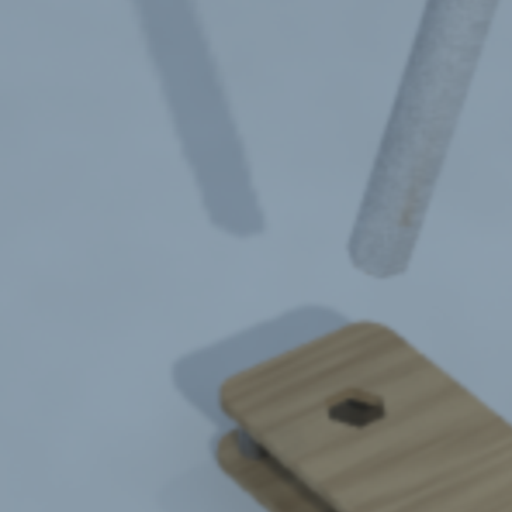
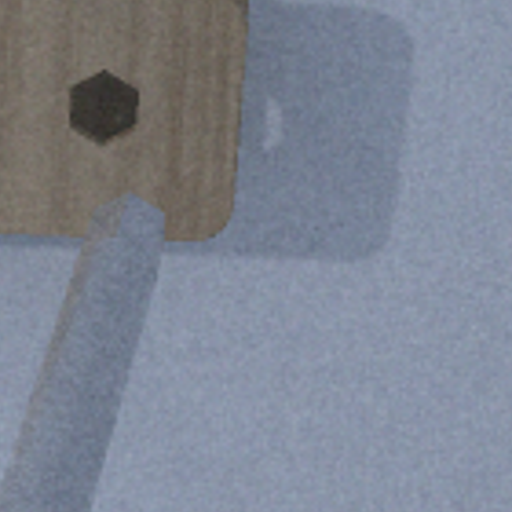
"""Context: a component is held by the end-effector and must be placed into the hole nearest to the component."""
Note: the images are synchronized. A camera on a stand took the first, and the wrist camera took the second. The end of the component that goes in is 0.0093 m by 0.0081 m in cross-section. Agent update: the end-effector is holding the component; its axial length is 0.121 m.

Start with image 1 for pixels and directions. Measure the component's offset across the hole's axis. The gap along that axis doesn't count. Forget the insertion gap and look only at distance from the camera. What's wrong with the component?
Too far from the camera.
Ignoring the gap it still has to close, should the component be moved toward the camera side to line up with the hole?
Yes
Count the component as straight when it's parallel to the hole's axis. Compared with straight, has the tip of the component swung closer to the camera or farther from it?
closer
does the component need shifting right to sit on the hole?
no
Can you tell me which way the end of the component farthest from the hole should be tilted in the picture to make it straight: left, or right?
Left
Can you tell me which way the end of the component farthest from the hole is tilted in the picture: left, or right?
Right
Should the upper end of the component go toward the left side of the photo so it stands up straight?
Yes
